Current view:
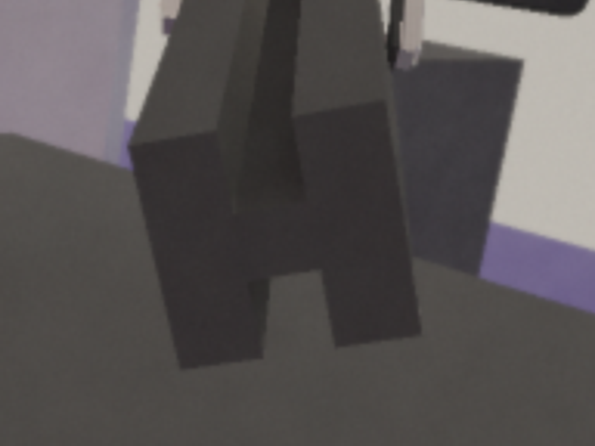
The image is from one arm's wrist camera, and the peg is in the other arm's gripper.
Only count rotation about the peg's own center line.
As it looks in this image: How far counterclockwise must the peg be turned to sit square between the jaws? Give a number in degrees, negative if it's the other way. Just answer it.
-19
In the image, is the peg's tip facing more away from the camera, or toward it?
Toward
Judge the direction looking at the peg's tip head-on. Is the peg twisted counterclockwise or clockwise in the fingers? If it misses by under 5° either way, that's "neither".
Counterclockwise
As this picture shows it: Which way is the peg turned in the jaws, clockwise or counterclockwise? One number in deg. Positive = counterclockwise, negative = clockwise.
19
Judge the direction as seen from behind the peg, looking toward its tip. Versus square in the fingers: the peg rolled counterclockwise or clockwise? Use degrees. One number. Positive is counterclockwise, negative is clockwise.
-19
